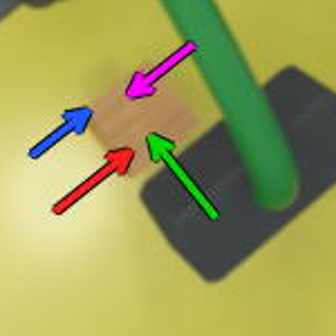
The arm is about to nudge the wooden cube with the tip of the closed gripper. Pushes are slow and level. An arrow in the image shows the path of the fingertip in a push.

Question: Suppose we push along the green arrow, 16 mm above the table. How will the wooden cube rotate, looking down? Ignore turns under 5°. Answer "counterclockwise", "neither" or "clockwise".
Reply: neither
